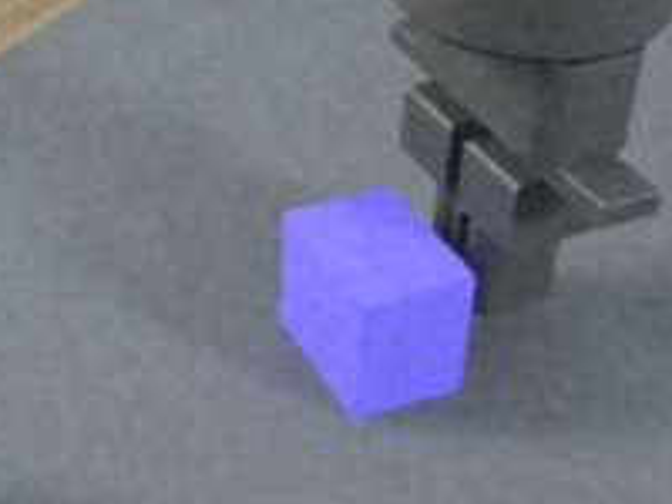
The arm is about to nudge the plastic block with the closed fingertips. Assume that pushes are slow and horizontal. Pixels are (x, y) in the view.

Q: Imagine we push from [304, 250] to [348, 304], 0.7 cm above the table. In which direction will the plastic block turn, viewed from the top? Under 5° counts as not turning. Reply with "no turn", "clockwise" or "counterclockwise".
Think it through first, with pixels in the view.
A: In the view, it goes mostly down.
The center of mass is at [372, 300]. Projected to the push's height, it's at [369, 331].
The push's line passes through the center of mass.
Pushing down, through the center of mass, slides it with almost no turn.
Answer: no turn
